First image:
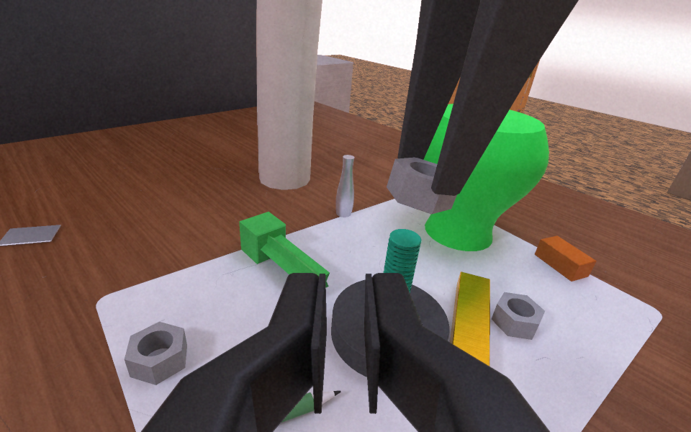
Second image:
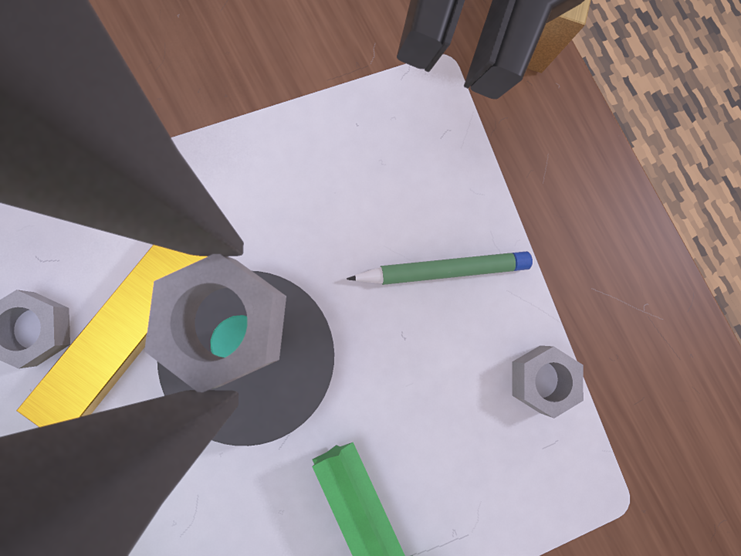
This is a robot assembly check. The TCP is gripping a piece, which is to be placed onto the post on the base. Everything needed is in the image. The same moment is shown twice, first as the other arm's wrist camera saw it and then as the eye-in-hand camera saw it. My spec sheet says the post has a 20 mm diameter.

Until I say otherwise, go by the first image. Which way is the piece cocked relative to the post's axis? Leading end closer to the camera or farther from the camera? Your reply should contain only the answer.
Closer
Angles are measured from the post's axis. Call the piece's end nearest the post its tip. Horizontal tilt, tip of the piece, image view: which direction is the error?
Left
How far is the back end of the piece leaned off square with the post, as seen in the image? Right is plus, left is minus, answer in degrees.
8°
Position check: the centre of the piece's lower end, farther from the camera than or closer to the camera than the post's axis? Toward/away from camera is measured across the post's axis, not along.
Closer
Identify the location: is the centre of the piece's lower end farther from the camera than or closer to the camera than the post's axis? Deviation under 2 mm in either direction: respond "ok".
Closer
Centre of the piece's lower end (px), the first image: (418, 198)
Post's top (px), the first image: (405, 236)
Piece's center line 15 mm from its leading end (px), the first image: (427, 173)
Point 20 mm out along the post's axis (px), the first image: (411, 208)
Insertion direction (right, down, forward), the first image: [-0.08, 0.86, 0.50]
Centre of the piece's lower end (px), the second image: (229, 322)
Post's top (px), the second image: (238, 343)
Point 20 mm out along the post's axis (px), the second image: (230, 345)
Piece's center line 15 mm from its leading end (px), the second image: (211, 322)
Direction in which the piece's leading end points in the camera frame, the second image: [0.05, 0.09, 1.00]
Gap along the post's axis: 30.0 mm
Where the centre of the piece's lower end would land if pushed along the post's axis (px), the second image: (242, 323)
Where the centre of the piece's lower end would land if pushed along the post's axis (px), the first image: (409, 243)
